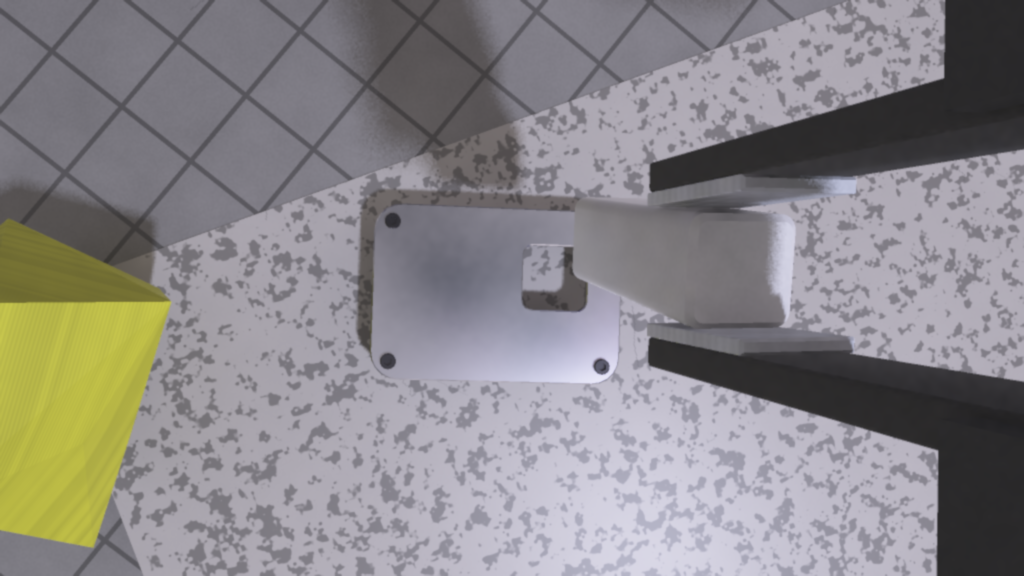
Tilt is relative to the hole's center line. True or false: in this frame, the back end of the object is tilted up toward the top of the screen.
False
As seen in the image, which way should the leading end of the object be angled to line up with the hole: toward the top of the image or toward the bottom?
bottom
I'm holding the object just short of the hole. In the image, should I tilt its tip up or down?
Down
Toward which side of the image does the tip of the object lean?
Left
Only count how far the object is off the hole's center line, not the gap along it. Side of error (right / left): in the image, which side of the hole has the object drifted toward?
Right
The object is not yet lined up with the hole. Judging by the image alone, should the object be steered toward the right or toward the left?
Toward the left
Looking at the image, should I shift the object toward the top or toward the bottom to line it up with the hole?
Shift it toward the bottom of the image.
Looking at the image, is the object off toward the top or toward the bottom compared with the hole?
It's off toward the top of the image.
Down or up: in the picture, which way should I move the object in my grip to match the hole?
down
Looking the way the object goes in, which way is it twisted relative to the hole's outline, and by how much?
Counterclockwise, 2°
